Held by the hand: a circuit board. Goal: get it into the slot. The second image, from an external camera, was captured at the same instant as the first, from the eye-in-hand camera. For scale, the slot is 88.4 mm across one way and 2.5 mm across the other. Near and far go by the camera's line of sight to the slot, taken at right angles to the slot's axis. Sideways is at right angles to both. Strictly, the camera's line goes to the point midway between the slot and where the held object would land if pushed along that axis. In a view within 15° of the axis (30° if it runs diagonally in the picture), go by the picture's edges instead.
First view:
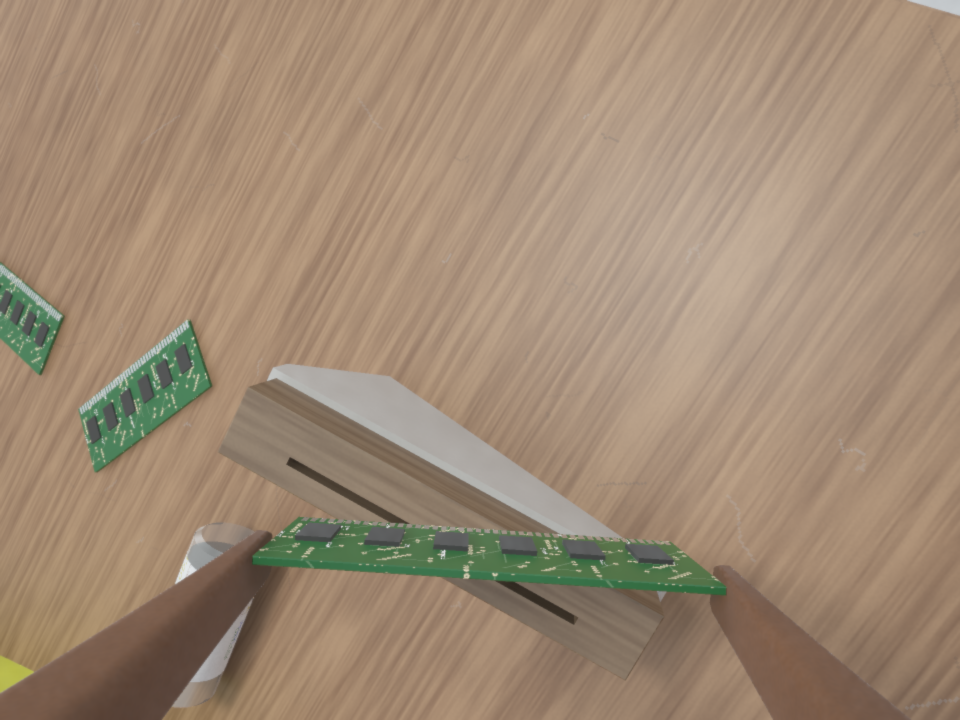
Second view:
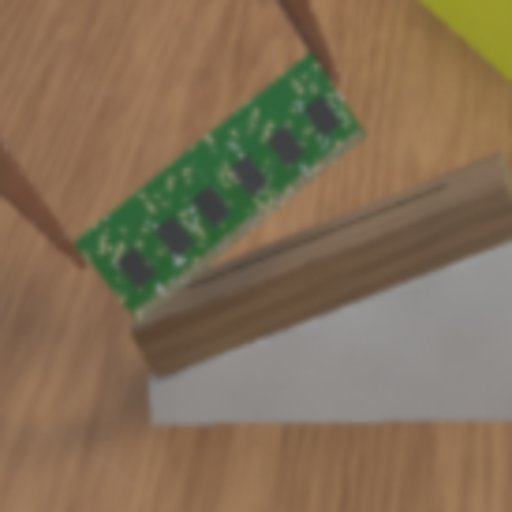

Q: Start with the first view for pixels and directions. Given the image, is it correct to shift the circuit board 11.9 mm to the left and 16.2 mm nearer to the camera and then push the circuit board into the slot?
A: Not yet. That move goes the wrong way. Tilt the circuit board's back end 5° to the left and 10° further from the camera, pivoting on its leading end. Twist it 24° clockwise, as seen from its back end. Move the circuit board 11.9 mm to the left and 16.2 mm further from the camera. Then push it straight in.
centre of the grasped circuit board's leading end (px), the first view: (485, 532)
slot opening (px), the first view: (430, 539)
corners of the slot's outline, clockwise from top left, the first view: (294, 459), (574, 615), (569, 622), (290, 466)
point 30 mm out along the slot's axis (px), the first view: (403, 587)
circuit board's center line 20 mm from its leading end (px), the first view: (488, 554)
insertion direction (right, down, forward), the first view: [0.12, -0.10, 0.99]
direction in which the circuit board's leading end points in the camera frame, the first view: [-0.02, 0.02, 1.00]
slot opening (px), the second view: (316, 236)
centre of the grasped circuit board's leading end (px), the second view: (253, 226)
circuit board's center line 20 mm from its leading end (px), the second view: (220, 181)
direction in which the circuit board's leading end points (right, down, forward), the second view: [0.47, 0.77, 0.43]
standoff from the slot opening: 20.0 mm
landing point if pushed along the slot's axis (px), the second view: (282, 279)
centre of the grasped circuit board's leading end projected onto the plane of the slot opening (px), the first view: (494, 505)
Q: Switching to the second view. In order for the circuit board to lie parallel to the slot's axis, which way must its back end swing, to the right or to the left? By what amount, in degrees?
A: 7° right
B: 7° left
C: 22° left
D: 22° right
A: A
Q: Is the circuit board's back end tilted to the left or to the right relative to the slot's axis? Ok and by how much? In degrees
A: 7° left
